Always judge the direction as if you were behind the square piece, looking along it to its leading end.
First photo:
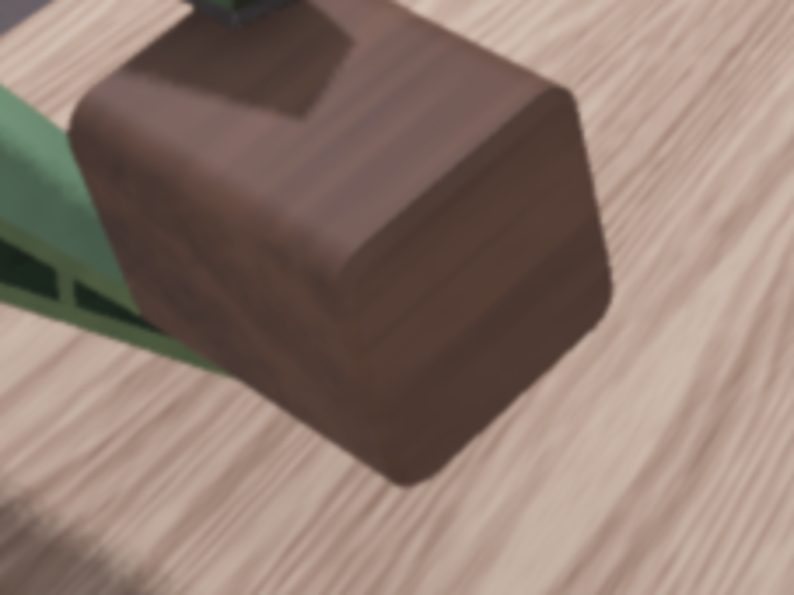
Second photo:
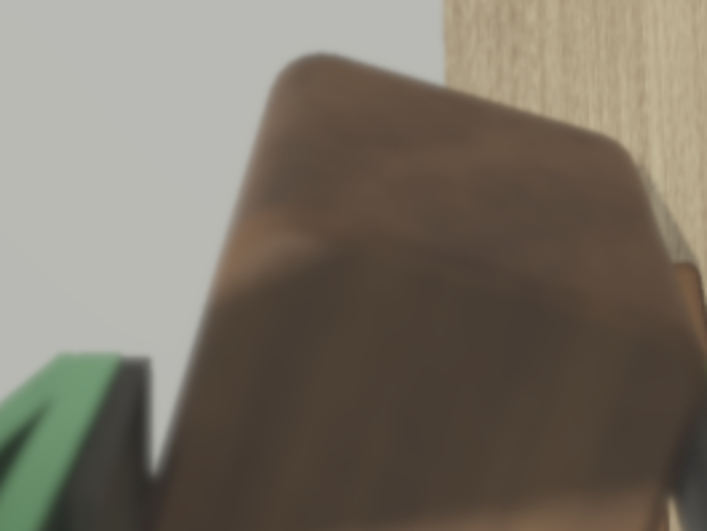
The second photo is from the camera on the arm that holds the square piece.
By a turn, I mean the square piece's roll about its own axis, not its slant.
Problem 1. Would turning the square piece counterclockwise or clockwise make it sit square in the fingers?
Counterclockwise
